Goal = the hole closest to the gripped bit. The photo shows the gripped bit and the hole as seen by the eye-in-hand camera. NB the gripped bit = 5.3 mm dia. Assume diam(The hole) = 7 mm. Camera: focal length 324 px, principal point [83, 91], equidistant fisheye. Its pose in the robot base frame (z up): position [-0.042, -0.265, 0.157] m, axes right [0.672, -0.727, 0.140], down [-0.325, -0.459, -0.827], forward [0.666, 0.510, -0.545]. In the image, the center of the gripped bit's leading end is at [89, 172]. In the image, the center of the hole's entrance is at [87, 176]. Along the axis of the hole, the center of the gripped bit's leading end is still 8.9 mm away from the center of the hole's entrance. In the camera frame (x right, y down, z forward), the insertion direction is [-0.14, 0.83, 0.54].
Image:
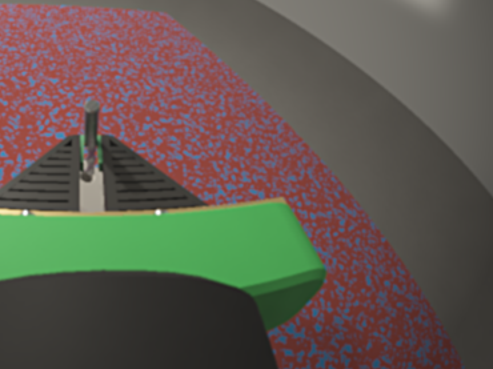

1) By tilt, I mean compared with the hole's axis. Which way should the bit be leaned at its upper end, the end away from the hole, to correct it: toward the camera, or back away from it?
Back away from it

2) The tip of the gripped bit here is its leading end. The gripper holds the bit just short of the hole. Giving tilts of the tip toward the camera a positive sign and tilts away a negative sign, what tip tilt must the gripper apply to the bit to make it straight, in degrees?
+21°

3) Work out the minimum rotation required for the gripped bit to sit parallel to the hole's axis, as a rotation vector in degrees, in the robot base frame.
[-8, 20, 0]

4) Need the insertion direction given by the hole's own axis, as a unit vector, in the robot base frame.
[0.00, 0.00, -1.00]

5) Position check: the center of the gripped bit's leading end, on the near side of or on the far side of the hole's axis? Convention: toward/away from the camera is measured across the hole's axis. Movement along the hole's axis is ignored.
Near side

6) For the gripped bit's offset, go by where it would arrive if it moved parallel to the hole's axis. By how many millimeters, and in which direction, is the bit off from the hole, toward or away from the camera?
4.9 mm toward the camera

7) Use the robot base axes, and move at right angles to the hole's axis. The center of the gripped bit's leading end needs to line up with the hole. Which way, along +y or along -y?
+y

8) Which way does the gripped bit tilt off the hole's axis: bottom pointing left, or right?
Right

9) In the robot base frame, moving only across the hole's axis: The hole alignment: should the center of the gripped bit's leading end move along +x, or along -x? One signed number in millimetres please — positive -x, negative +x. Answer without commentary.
-3.8
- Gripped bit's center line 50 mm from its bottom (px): [91, 119]
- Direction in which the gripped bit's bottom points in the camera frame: [0.00, 0.59, 0.81]
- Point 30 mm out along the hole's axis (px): [96, 133]
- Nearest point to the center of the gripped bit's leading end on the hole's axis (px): [89, 165]
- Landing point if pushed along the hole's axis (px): [86, 183]
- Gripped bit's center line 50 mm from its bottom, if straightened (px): [108, 87]
